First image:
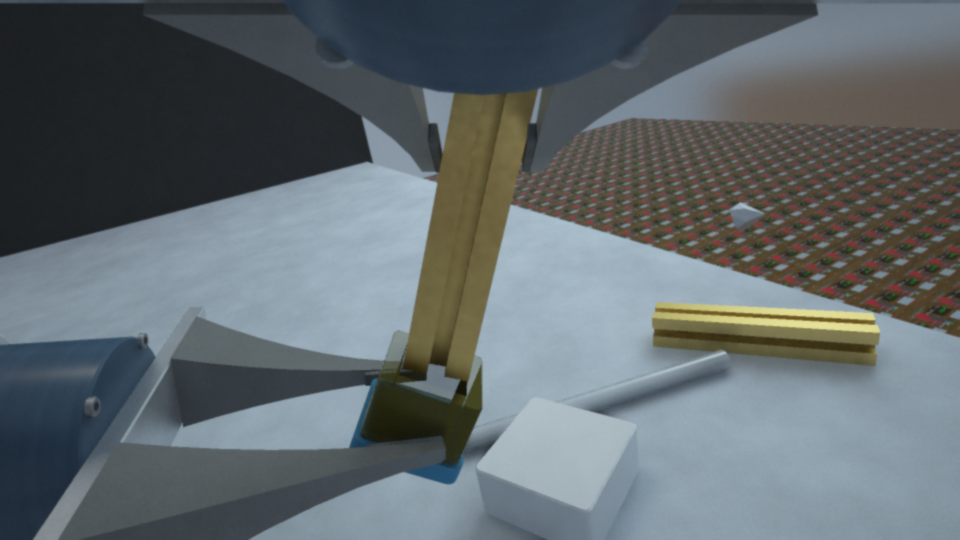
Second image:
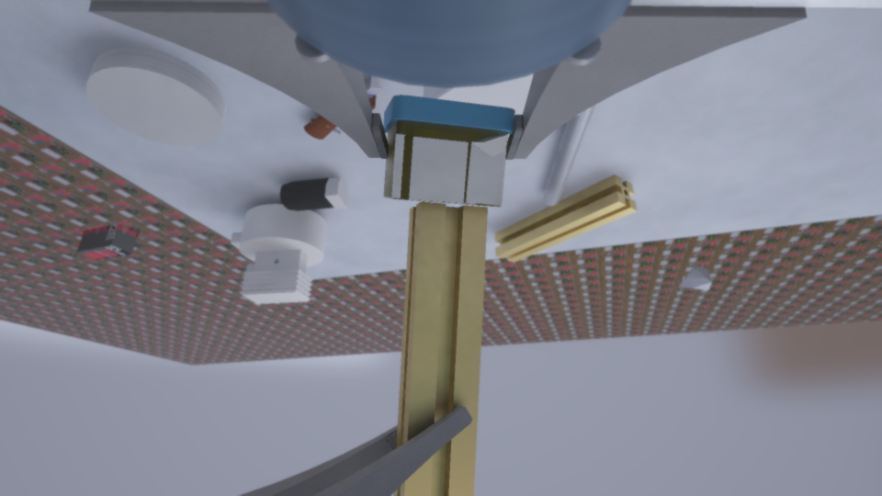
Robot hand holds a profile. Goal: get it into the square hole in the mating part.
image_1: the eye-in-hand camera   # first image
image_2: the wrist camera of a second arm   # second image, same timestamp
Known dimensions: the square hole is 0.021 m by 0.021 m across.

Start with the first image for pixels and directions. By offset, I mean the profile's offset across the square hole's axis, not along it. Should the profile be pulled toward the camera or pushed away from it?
pulled
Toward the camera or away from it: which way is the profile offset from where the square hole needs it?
Away
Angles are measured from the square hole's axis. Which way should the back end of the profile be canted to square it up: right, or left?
It should be canted right.
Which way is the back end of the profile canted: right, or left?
It's canted left.
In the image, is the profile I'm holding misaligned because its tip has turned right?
Yes
